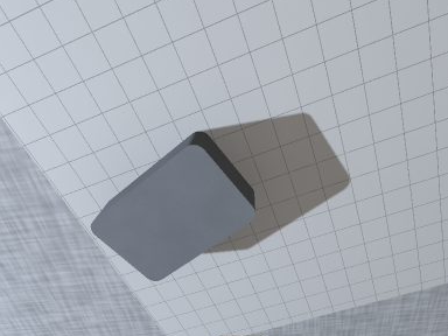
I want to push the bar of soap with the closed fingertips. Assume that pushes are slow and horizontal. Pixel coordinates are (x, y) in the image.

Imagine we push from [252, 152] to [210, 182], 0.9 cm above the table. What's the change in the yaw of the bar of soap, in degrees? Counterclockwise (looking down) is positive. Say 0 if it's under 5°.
0
